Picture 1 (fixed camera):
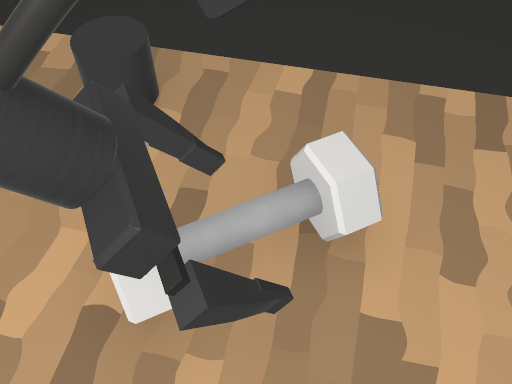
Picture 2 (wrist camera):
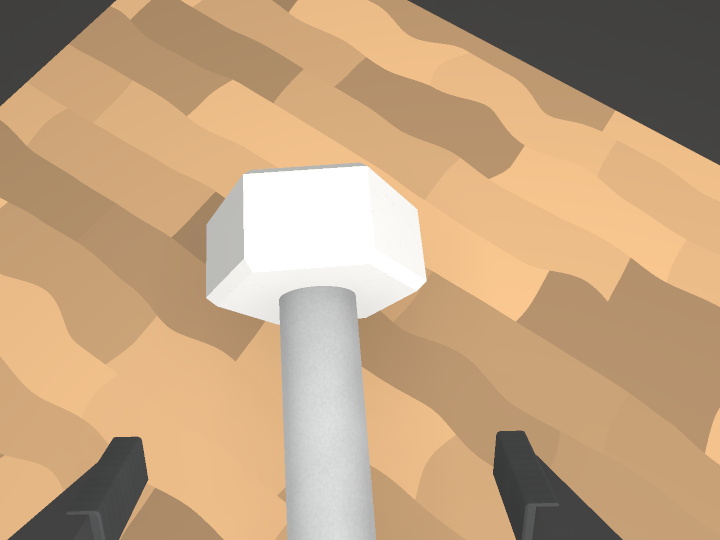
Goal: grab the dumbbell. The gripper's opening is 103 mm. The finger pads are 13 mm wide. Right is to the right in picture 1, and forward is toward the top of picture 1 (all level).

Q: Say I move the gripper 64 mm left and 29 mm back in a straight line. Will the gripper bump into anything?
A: No.
